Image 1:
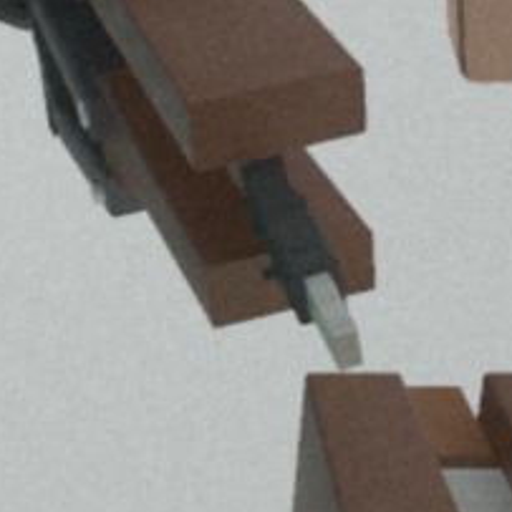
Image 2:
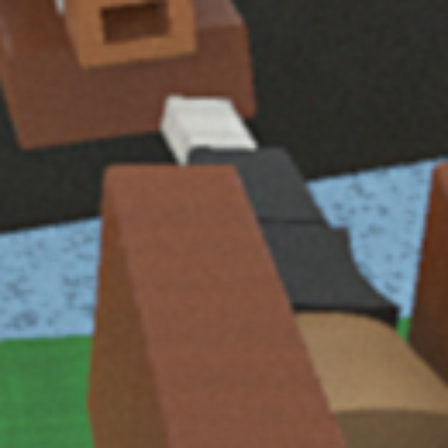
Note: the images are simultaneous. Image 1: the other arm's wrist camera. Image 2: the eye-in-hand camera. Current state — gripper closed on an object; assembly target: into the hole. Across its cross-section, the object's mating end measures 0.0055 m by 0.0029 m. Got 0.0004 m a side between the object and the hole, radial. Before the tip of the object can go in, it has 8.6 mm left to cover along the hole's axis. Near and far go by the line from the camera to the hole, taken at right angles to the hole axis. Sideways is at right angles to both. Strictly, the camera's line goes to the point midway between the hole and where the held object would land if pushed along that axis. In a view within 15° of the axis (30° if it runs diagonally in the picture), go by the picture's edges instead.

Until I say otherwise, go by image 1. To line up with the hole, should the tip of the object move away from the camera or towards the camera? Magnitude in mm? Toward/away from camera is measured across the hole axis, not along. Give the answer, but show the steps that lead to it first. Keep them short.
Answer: Image 1: tip at [348, 350], hole at [415, 425]
Image 2: tip at [194, 113], hole at [135, 22]
Let g be the gap along the axis, d the offset away from image 1's camera, and s the offset to the right in image 1
s ≈ -3.6 mm
In image 1 it looks 9.3 mm out along the axis: 0.67 g - 0.74 d - 0.01 s = 9.3
In image 2 it looks 1.2 mm across the axis (right is positive): -0.76 d + 0.64 s = 1.2
Solving: g = 8.7 mm, d = -4.6 mm
Answer: Away, 4.6 mm

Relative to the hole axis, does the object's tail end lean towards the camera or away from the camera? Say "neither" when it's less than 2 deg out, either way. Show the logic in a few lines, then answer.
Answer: Tip at [348, 350]
30 mm back along its center line: [265, 189]
If it were straight, that would be at [292, 205]
The difference has a component of 26.6 px towards the camera
At about 6.71 px/mm, that's 26.6 / 6.71 = 4.0 mm
Its tail end leans asin(4.0 / 30) = 8° that way, so its tip points away from the camera
Answer: Towards

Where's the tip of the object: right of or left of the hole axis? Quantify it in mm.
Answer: Left, 3.6 mm

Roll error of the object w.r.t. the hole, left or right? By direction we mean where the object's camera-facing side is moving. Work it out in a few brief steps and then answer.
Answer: Across its tip, its midline runs from [336, 354] to [361, 347]
Matched to the hole, that would run from [336, 352] to [361, 349]
So it's rolled about 15° left
Answer: Left

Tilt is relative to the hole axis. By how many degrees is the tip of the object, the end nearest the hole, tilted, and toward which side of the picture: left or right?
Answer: 5° to the right

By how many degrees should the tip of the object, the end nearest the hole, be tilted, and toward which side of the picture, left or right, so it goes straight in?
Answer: 5° to the left

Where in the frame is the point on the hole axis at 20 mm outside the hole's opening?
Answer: [366, 310]

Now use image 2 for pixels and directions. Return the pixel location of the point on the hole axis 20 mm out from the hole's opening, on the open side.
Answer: [183, 124]

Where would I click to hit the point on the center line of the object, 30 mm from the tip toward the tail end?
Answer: [327, 345]

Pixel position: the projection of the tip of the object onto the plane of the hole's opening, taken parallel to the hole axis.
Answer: [173, 70]

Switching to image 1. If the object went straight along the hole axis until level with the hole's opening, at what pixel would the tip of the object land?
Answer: [368, 402]
